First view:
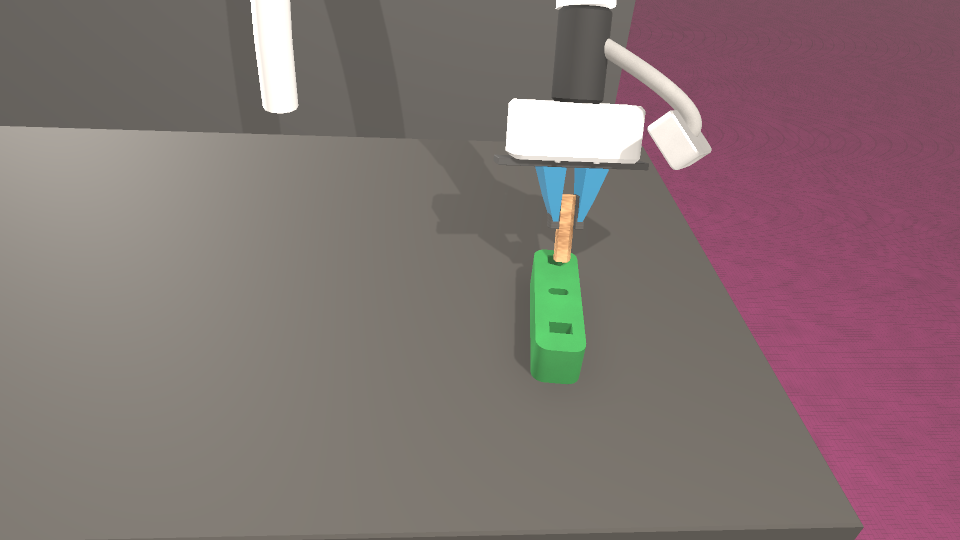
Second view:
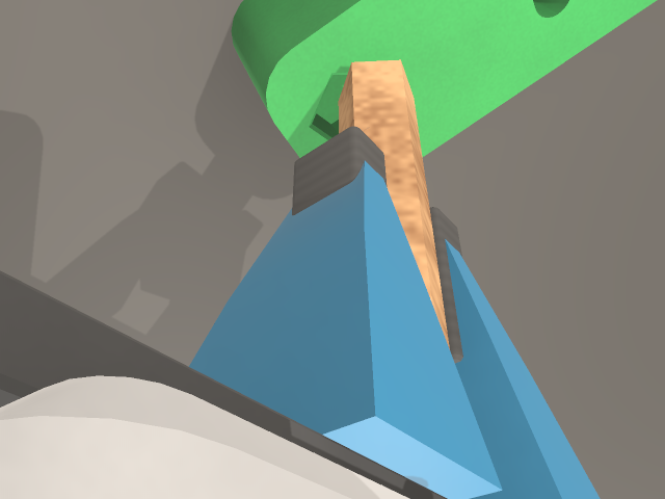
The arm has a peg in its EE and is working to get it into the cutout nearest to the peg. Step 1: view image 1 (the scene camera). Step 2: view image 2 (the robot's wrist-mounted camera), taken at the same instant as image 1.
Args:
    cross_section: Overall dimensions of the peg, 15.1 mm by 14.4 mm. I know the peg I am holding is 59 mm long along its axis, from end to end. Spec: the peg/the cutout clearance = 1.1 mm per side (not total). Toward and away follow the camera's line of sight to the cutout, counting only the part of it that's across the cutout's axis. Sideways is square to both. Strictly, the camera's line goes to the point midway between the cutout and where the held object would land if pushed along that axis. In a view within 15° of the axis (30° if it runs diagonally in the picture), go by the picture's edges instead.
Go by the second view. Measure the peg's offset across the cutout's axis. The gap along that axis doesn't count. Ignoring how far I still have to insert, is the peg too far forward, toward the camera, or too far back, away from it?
It's too far forward.

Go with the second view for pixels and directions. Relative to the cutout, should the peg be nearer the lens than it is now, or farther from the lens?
Farther

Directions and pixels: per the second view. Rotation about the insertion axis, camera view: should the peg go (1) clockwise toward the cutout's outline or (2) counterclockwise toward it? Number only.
1

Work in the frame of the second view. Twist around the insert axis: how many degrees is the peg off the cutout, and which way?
11°, counterclockwise

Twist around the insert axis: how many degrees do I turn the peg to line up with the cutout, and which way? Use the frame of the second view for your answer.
11°, clockwise

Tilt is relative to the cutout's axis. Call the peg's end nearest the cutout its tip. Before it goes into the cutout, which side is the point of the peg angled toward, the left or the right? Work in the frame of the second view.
It's angled toward the right.

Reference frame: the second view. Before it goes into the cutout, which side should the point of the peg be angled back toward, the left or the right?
It should be angled back toward the left.

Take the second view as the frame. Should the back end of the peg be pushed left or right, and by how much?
Right, 21°

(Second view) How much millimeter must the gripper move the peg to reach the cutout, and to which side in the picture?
6 mm to the left
